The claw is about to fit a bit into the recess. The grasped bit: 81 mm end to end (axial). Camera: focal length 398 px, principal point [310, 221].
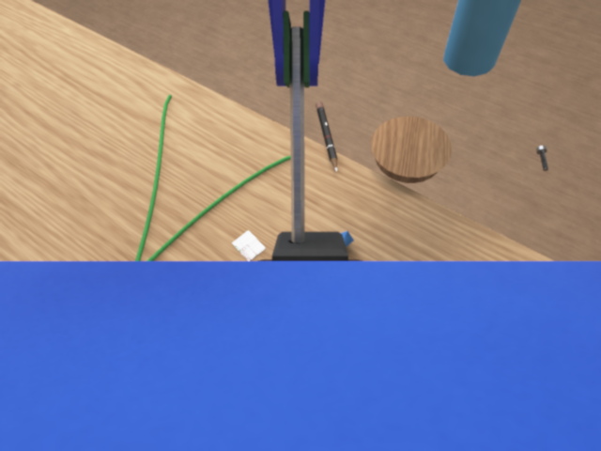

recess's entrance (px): [294, 241]
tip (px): [298, 242]
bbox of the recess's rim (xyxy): [287, 239, 301, 243]
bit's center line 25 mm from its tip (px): [297, 181]
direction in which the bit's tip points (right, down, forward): [0.00, 0.97, 0.24]
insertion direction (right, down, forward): [0.00, 0.97, 0.24]
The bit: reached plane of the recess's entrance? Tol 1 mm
yes
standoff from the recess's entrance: 0.1 mm
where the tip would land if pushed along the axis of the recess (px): [298, 242]
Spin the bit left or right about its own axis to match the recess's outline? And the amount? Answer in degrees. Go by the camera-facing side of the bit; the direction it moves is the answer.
Can't tell exactly from this view: somewhere between 2° left and 34° right. A closer look or another angle would help.
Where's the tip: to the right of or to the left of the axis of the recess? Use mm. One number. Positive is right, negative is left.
+1.3
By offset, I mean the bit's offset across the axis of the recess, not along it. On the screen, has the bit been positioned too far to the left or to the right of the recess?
It has been positioned too far to the right.
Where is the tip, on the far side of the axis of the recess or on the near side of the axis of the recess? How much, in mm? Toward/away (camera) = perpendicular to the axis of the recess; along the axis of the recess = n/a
1.7 mm to the near side
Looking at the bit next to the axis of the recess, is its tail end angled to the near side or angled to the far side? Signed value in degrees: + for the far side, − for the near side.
0
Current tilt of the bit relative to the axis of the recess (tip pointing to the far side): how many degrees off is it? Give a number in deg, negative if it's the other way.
0
